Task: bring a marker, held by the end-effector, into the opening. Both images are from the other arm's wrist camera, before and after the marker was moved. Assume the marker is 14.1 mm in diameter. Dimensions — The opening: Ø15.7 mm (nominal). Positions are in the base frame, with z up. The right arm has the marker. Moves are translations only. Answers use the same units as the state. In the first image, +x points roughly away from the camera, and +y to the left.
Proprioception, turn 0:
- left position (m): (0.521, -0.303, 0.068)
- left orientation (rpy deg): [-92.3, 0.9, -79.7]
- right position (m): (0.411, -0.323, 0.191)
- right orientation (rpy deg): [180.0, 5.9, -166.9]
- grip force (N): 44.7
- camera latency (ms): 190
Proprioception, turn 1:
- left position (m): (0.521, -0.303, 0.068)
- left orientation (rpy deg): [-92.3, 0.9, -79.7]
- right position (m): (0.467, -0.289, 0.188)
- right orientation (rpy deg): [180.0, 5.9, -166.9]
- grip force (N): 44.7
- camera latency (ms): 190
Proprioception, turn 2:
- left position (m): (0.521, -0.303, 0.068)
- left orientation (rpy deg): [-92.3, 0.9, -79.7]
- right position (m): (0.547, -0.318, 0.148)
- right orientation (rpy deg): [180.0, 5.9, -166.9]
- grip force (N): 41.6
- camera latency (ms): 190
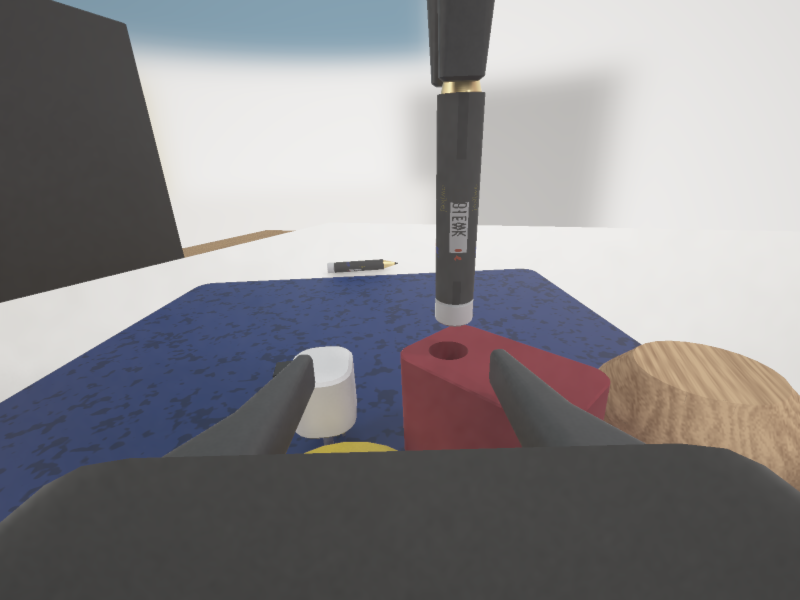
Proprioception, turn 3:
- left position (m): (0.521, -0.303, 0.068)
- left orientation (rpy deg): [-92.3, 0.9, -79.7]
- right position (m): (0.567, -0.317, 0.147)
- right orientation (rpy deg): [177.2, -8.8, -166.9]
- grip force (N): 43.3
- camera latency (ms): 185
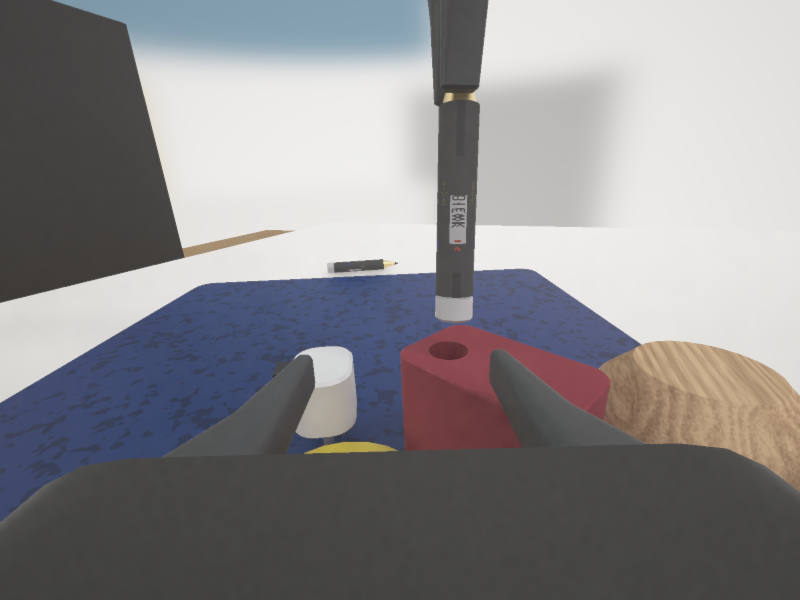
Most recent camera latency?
185 ms
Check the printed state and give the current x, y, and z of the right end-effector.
(0.567, -0.317, 0.147)
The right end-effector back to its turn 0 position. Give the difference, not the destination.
(-0.156, -0.006, 0.044)
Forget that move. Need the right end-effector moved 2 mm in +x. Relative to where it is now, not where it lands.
(0.002, 0.000, 0.000)
